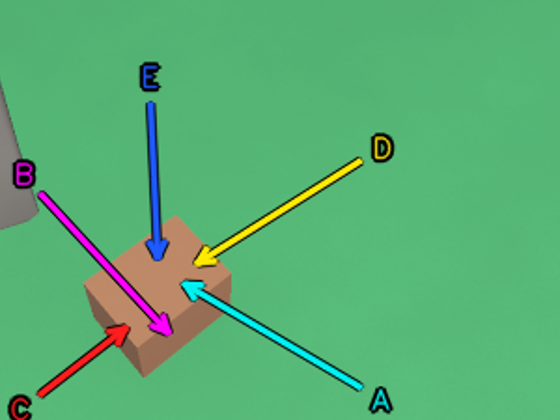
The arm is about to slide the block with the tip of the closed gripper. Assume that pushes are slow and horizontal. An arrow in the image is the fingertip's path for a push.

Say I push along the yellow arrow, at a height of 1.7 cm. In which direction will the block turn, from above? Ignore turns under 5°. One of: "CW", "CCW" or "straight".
straight
